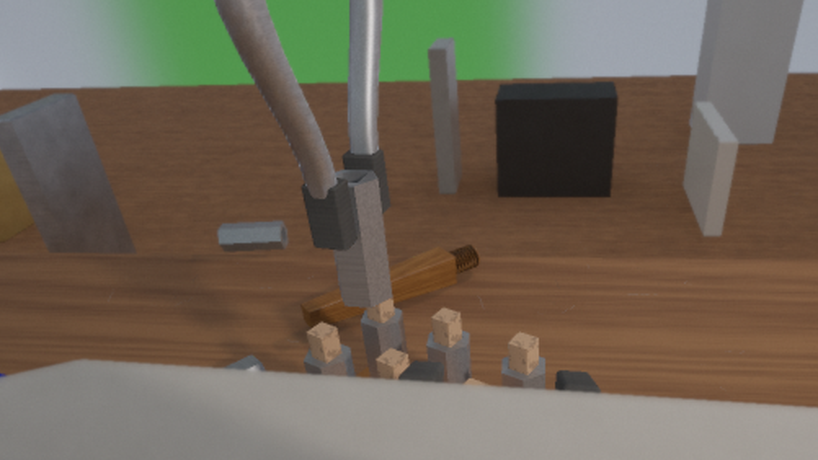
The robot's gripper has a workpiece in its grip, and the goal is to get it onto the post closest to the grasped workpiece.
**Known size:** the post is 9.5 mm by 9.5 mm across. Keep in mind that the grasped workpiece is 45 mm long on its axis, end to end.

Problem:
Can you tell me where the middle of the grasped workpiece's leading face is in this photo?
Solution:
(366,296)
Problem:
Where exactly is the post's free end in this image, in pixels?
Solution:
(392,357)
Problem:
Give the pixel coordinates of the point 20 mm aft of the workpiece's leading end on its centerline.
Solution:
(359,246)
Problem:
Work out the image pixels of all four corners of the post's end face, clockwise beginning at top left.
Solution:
(375,359), (390,347), (408,354), (393,366)
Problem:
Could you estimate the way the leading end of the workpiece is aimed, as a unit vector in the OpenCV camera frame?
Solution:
[0.03, 0.84, 0.55]
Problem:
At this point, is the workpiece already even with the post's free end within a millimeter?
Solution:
No
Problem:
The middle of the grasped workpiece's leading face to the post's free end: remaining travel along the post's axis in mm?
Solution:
25.8 mm
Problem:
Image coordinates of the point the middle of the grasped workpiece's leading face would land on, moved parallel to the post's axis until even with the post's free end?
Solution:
(375,351)
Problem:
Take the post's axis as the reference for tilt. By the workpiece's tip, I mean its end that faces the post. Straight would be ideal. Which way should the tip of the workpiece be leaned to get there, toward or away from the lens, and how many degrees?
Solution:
Away from the lens, 2°
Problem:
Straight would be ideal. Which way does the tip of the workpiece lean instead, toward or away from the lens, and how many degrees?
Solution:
Toward the lens, 2°
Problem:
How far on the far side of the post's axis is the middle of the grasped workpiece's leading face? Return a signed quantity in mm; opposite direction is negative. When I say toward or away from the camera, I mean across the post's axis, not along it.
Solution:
5.6
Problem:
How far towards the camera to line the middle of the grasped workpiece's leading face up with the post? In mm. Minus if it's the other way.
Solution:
5.6
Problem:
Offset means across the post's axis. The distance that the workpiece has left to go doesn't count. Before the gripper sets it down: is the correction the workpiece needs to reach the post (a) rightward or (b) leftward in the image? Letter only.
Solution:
a
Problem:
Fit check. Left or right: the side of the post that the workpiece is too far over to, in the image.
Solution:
Left
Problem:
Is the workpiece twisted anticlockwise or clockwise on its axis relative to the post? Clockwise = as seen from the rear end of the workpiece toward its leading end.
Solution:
Anticlockwise
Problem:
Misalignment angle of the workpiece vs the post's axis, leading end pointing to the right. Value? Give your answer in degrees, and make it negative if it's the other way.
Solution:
-1
